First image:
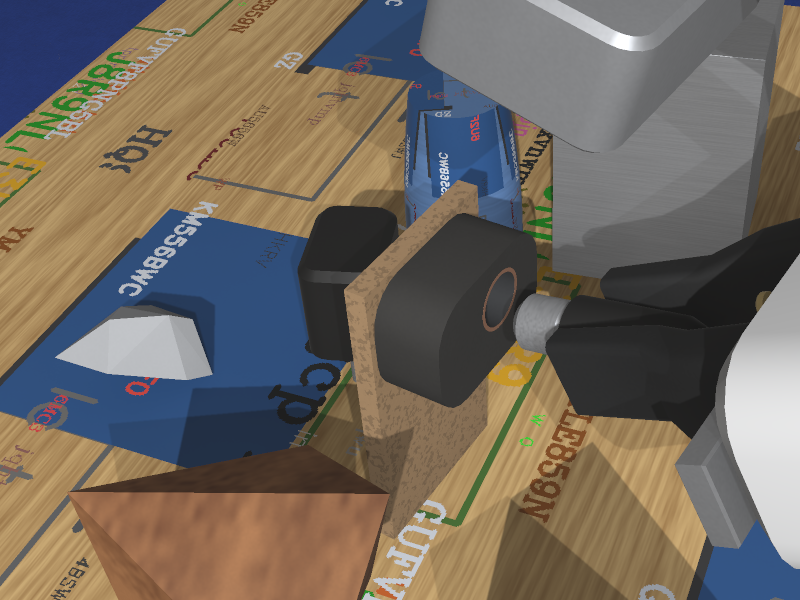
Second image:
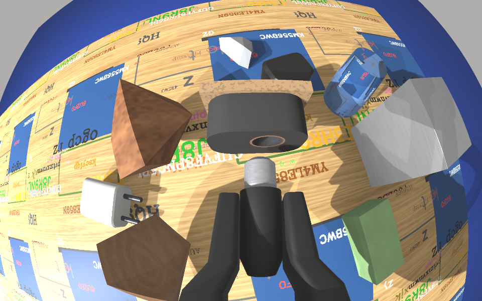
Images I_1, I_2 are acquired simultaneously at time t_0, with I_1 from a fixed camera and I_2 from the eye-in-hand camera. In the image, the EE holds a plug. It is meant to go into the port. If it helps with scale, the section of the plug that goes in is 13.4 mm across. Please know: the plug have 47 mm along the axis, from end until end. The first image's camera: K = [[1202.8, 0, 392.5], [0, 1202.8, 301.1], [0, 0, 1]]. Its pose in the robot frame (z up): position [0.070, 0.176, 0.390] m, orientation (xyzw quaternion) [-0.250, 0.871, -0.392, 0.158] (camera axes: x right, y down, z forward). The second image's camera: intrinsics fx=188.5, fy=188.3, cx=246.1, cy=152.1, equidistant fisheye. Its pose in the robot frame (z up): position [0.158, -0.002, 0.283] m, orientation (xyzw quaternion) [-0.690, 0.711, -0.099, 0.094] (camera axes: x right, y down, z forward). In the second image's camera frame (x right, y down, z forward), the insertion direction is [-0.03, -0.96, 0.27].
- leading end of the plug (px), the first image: (524, 320)
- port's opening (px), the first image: (500, 299)
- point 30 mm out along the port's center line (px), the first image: (614, 340)
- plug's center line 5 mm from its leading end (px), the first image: (542, 324)
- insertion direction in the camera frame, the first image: [-0.83, -0.31, 0.47]
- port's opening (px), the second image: (267, 141)
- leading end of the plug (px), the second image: (259, 161)
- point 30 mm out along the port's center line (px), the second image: (271, 209)
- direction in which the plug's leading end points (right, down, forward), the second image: [0.00, -0.89, 0.45]
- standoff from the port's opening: 9 mm
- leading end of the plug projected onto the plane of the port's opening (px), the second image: (258, 141)
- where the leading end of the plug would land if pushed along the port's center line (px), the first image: (491, 308)

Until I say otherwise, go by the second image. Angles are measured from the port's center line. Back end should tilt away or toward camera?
away

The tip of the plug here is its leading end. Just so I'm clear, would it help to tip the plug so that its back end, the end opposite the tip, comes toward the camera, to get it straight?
No

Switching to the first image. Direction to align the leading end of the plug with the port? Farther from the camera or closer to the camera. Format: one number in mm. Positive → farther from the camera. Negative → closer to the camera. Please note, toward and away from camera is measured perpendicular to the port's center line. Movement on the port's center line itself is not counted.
+3

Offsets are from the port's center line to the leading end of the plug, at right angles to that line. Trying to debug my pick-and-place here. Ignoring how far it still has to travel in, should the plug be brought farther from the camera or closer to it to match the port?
Farther
